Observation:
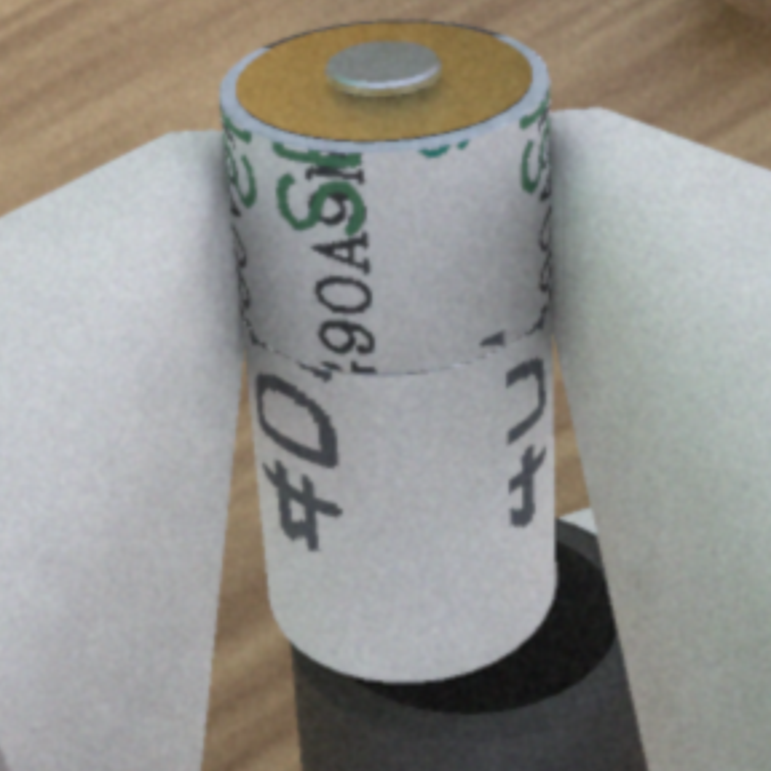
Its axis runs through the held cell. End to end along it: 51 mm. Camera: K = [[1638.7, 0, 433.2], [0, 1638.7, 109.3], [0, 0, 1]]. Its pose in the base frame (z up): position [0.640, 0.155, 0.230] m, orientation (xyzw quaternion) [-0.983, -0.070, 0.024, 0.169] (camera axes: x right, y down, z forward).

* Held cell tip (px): (412, 581)
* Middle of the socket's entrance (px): (471, 611)
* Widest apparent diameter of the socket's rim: 294 px
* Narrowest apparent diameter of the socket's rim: 188 px
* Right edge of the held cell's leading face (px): (554, 574)
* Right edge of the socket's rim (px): (617, 604)
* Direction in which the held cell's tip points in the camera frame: [0.04, 0.91, 0.41]
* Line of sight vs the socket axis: 52°
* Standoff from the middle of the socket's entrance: 3.5 mm
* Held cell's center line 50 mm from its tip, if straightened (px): (383, 62)
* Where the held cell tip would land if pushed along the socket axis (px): (414, 612)

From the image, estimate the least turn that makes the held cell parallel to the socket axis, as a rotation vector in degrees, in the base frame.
[-4, -1, 0]

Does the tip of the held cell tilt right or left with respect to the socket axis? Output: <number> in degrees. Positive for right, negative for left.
0

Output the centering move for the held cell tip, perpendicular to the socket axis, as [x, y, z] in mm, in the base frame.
[5.2, 0.8, 0.1]

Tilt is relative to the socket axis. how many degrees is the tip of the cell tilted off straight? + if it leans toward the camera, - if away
-4°

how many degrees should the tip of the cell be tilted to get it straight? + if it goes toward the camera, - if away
+4°

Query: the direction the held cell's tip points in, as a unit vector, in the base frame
[0.13, -0.71, -0.69]

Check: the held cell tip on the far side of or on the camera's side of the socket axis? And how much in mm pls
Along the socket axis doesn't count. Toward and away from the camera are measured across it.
Far side, 0.3 mm

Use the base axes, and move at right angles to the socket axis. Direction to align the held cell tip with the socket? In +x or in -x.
+x
